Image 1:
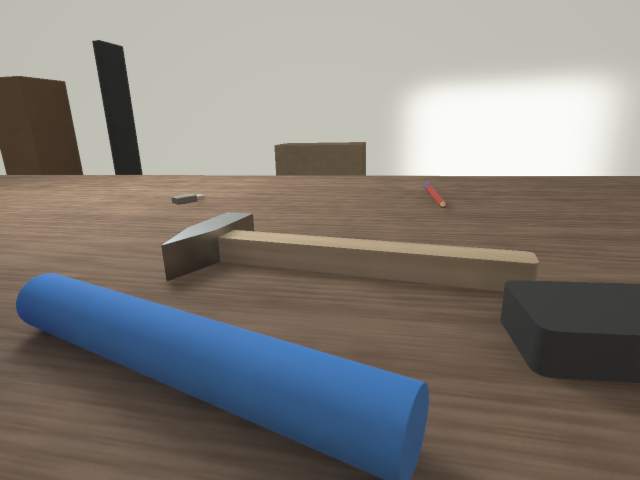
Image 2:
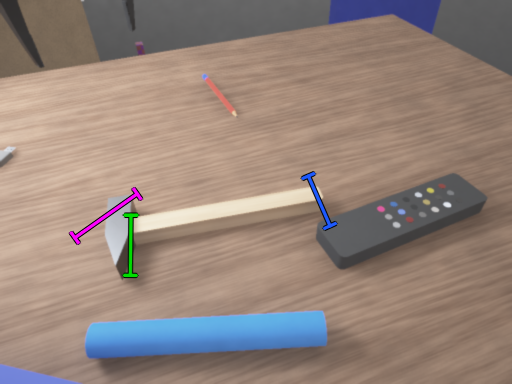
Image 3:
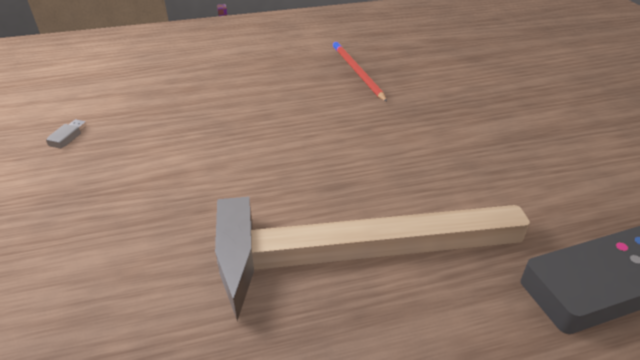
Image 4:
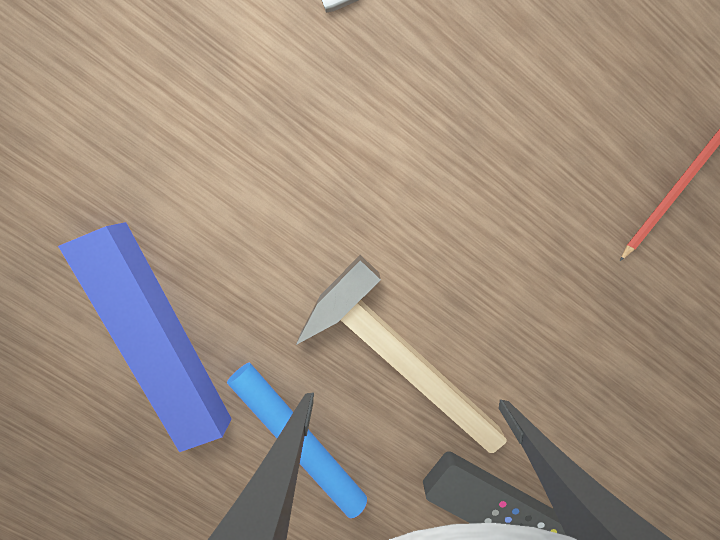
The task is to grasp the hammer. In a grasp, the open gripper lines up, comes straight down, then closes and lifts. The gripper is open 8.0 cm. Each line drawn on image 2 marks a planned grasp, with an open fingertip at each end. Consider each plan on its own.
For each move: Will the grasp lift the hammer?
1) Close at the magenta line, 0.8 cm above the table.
No.
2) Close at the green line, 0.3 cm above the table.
No.
